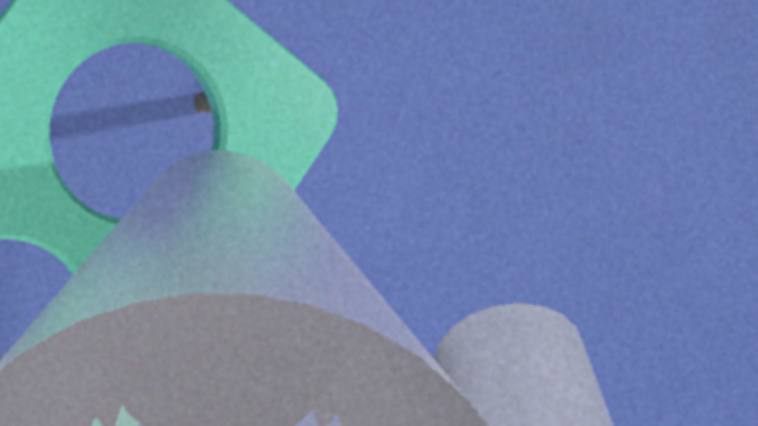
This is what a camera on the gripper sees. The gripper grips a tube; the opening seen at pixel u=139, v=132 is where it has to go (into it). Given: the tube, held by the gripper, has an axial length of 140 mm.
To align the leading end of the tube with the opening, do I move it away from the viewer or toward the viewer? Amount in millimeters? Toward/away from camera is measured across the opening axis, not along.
toward, 11.3 mm
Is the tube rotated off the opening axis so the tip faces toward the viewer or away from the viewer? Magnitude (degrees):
away, 20°
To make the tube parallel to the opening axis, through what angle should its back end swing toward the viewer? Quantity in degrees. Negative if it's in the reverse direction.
-20
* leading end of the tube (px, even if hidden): (219, 235)
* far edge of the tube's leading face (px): (293, 258)
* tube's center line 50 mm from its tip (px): (219, 284)
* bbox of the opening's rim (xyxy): [50, 42, 222, 220]
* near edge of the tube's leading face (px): (145, 213)
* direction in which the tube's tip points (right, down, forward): [-0.04, -0.09, 1.00]
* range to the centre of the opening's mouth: 20.4 cm
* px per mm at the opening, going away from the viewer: 5.5
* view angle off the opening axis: 17°
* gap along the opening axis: 21.7 mm
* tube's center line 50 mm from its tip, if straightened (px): (361, 288)
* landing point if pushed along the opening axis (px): (177, 220)
